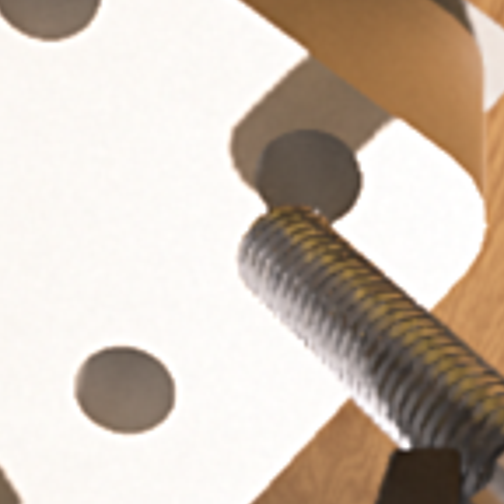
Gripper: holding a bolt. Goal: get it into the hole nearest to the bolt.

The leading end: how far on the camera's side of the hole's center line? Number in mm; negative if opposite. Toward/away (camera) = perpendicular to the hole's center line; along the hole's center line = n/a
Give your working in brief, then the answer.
Leading end at (280,248), hole at (309,179)
Gap along the axis ≈ 11.7 mm
Pushed straight in, it lands at (290,201)
Its miss has a component of 25.7 px away from the camera
Scale that way ≈ 7.57 px/mm
Offset = 25.7 / 7.57 = 3.4 mm
Answer: -3.4
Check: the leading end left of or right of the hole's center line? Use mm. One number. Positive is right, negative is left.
-1.6
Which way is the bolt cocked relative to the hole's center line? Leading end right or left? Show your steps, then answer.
Leading end at (280,248)
30 mm back along its center line: (410,372)
If it were straight, that would be at (249,392)
The difference has a component of 155.1 px right
At about 10.06 px/mm, that's 155.1 / 10.06 = 15.4 mm
Its rear end leans asin(15.4 / 30) = 31° that way, so its leading end points left
Answer: left
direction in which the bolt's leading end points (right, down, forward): [-0.50, -0.33, 0.80]
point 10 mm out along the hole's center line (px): (301,218)
